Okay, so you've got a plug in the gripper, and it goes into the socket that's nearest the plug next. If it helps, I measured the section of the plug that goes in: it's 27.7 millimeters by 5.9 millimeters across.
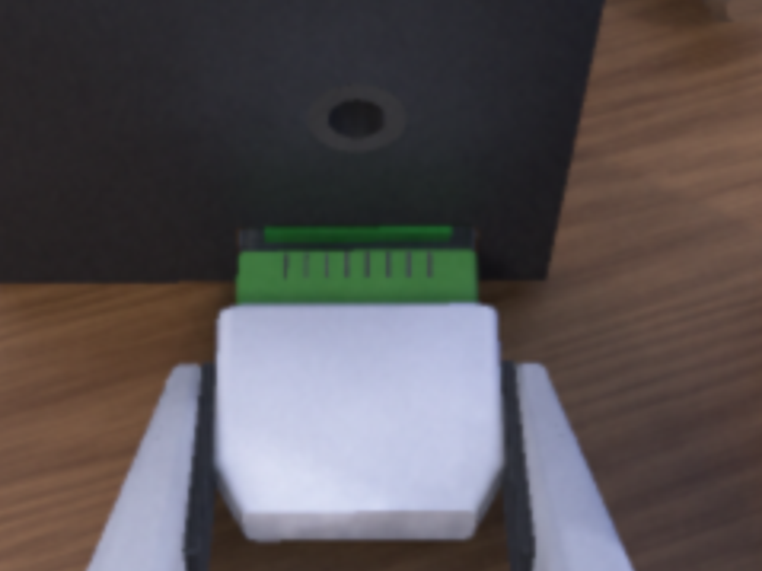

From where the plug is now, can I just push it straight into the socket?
Yes. It's lined up and straight, so guide it straight in.
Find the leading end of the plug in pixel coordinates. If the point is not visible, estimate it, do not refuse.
(357, 264)
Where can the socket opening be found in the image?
(357, 242)
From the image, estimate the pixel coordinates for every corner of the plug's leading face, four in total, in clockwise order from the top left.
(238, 250), (476, 248), (472, 277), (242, 278)
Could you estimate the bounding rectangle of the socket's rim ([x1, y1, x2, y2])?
[237, 226, 477, 258]
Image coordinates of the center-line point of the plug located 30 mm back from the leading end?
(358, 493)
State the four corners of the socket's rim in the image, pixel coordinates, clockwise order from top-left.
(237, 227), (477, 226), (473, 257), (241, 258)
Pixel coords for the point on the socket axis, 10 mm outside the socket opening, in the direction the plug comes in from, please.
(357, 313)
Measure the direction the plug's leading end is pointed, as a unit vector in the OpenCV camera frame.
[0.00, -0.89, 0.46]
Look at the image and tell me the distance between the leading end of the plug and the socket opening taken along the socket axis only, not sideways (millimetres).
3.0 mm
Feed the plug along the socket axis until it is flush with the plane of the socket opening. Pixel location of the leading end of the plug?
(357, 243)
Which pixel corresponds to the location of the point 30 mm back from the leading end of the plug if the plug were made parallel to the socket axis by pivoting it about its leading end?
(358, 493)
